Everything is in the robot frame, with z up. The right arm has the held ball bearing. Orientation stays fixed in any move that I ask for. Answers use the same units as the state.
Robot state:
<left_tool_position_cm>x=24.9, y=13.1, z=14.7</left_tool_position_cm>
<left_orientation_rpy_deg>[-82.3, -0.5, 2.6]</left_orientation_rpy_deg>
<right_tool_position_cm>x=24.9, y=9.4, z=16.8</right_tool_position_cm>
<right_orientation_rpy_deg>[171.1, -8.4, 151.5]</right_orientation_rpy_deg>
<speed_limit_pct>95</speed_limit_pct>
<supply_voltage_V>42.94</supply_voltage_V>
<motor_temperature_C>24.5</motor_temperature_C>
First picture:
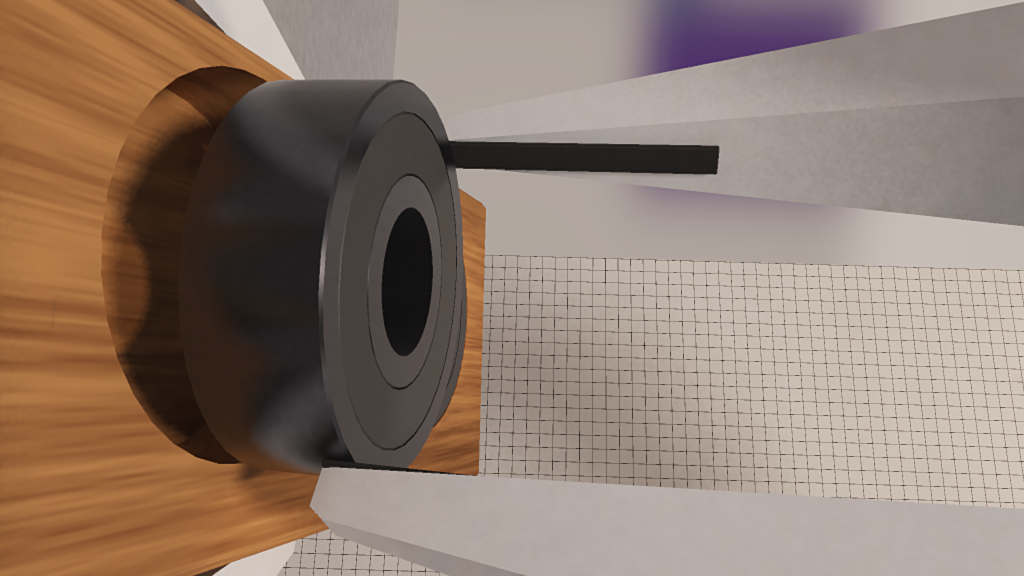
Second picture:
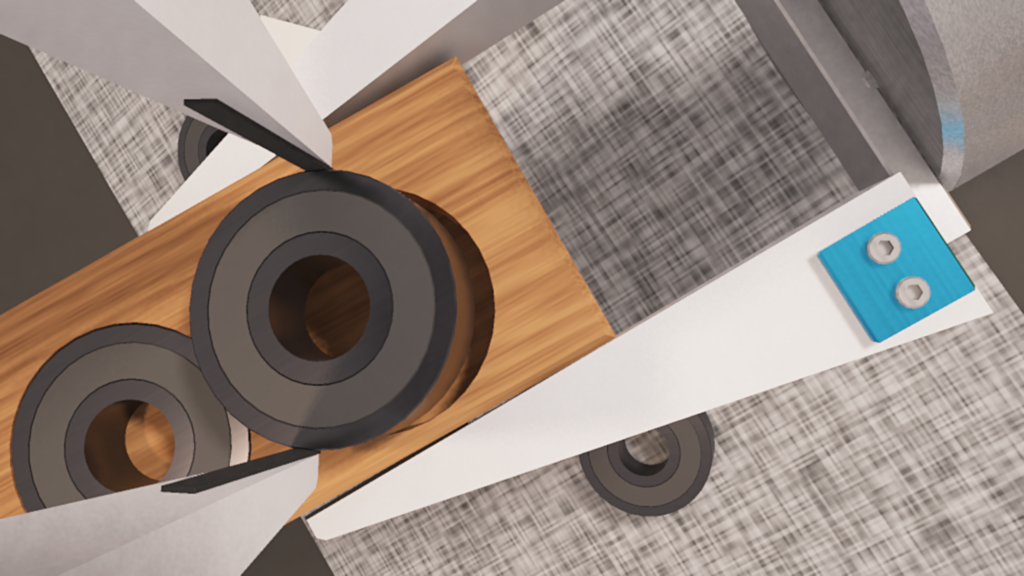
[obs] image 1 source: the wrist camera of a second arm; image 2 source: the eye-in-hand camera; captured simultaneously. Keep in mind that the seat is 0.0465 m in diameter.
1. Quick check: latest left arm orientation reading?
[-82.3, -0.5, 2.6]
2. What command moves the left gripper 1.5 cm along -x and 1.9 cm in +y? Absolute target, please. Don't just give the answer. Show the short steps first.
Now at x=24.9, y=13.1, z=14.7
Move by x=-1.5, y=1.9, z=0.0
x: 24.9 - 1.5 = 23.4
y: 13.1 + 1.9 = 15.0
z: 14.7 + 0.0 = 14.7
So: x=23.4, y=15.0, z=14.7
